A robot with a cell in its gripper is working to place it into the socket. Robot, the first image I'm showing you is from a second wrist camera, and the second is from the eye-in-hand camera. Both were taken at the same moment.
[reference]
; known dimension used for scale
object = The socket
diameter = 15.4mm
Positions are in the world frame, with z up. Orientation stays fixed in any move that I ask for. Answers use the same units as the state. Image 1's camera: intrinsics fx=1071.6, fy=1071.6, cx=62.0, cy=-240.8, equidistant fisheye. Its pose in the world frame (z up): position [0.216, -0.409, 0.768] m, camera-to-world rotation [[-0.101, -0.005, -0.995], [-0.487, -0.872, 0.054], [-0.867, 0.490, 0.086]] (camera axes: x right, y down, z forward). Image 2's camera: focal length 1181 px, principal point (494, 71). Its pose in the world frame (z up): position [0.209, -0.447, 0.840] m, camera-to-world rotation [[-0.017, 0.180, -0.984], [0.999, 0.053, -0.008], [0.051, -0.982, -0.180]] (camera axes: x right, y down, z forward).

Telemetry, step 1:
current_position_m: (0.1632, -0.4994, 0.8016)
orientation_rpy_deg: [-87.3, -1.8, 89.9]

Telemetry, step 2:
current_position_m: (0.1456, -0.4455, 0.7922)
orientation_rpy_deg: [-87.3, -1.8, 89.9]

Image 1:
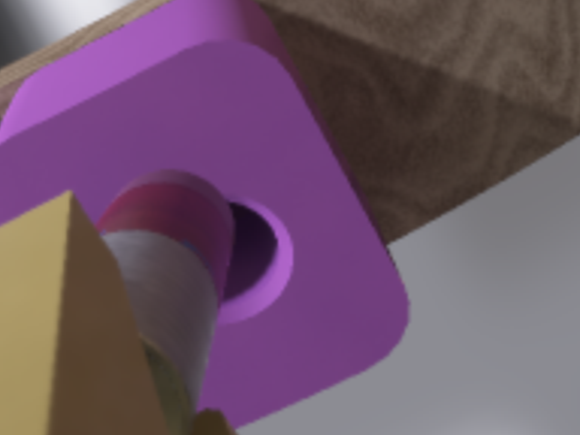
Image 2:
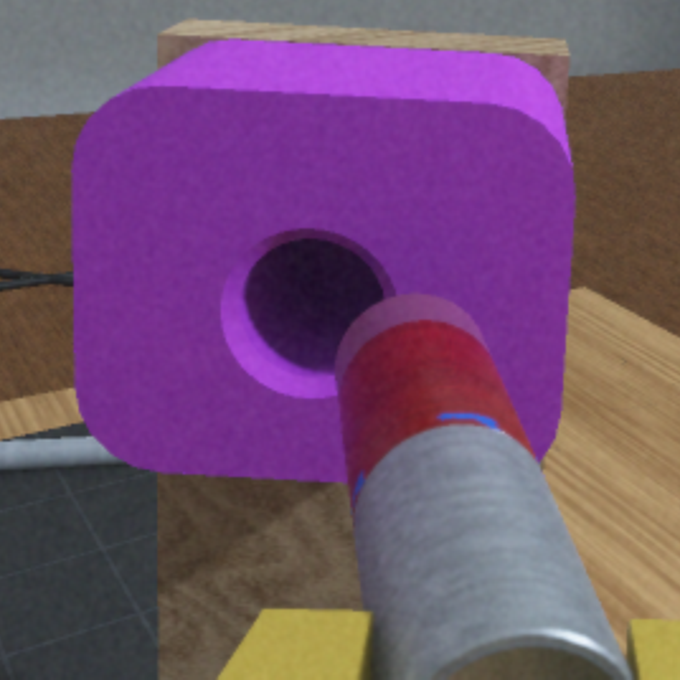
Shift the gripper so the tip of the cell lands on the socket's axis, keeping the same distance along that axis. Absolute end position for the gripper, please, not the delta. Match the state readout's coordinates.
(0.1456, -0.4570, 0.7917)

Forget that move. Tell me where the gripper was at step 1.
(0.1632, -0.4994, 0.8016)
